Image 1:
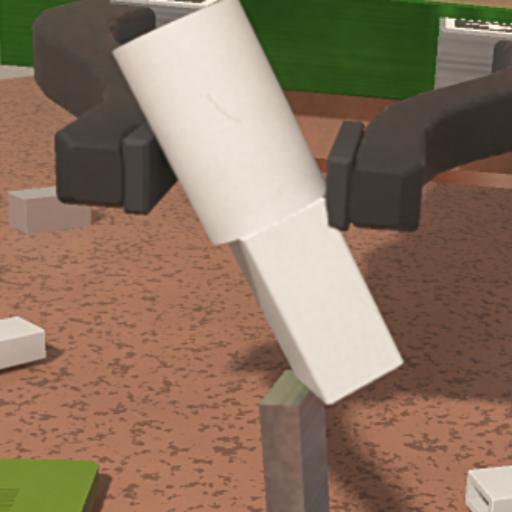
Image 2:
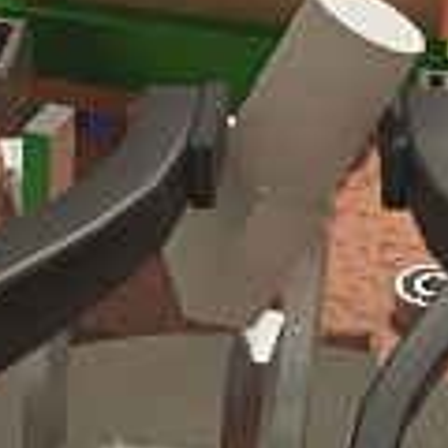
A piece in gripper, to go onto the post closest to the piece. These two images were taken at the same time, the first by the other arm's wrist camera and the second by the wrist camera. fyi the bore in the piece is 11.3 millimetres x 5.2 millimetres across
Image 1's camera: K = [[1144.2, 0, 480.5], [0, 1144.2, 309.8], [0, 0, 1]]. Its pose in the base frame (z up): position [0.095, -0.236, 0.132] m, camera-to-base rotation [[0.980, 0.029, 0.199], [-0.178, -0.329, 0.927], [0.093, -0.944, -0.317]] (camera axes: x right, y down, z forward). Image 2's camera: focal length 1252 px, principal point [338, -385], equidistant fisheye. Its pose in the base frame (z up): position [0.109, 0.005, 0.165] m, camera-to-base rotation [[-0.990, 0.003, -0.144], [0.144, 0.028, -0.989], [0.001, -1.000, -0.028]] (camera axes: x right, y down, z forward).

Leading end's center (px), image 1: [348, 371]
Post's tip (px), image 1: [291, 387]
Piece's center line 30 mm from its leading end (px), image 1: [219, 112]
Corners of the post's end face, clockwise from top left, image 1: [285, 369], [322, 371], [298, 405], [258, 404]
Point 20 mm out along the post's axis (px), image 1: [281, 210]
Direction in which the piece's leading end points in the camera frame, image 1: [0.39, 0.87, 0.29]
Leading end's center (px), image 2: [202, 283]
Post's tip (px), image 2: [257, 334]
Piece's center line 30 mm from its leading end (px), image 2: [327, 84]
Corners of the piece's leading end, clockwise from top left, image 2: [155, 235], [220, 251], [253, 333], [183, 319]
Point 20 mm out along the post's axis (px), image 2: [271, 187]
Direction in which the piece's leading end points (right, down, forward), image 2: [-0.48, 0.88, 0.04]
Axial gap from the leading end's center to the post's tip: 3.4 mm
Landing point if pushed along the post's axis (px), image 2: [201, 306]
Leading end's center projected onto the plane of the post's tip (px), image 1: [350, 401]
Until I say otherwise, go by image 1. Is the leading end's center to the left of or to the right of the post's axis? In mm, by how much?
Right, 6.2 mm
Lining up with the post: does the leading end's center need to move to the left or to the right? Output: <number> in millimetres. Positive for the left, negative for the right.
6.2
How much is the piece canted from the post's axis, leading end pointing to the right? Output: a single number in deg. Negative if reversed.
22.7
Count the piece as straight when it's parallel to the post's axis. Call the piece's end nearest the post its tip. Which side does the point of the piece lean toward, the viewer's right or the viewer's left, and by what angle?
The viewer's right, 22.7°
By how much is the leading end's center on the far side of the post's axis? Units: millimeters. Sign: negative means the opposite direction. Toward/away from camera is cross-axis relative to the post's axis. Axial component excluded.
-5.2
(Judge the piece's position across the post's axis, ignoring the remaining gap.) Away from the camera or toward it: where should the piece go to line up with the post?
Away from it
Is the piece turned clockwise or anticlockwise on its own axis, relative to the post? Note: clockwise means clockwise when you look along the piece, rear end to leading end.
Anticlockwise
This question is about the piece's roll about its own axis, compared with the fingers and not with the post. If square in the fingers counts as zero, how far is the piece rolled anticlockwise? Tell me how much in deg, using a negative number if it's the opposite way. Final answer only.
21.1
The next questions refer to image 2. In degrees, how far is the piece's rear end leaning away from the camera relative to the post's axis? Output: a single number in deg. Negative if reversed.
-1.2
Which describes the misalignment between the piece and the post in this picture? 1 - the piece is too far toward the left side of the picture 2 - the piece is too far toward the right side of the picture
1
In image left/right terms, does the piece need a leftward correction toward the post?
No
